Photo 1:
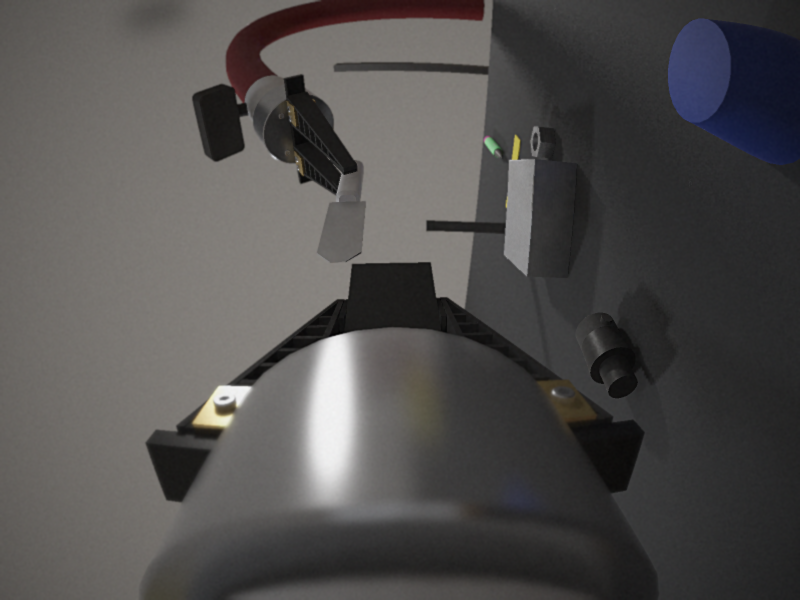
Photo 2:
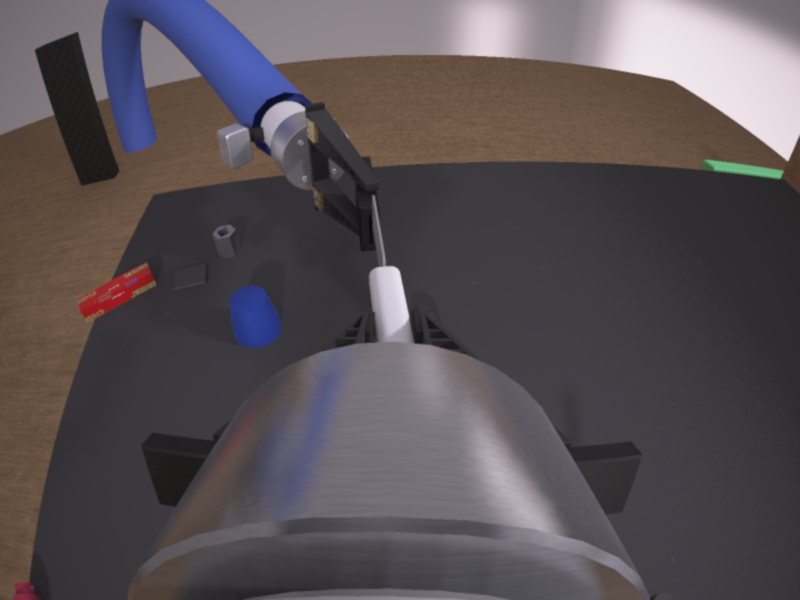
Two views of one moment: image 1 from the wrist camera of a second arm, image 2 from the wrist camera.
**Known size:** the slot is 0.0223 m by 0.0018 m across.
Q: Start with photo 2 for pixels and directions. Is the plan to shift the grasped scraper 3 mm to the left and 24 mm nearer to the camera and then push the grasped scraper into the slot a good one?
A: Not yet. That move goes the wrong way. Move the grasped scraper 3 mm to the left and 24 mm further from the camera. Then guide it straight in.
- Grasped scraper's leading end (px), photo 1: (337, 262)
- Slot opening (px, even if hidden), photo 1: (390, 274)
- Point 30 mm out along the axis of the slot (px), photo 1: (389, 239)
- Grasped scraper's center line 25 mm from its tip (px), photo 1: (342, 235)
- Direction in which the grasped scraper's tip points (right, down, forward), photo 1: [0.02, 0.63, -0.78]
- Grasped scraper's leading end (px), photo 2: (372, 205)
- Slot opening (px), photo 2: (370, 229)
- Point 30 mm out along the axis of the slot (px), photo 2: (374, 258)
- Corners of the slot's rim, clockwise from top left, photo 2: (368, 214), (371, 214), (372, 243), (369, 244)
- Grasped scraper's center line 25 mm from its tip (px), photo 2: (376, 229)
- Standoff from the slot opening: 11 mm
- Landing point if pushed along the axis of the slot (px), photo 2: (371, 195)
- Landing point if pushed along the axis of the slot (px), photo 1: (335, 276)
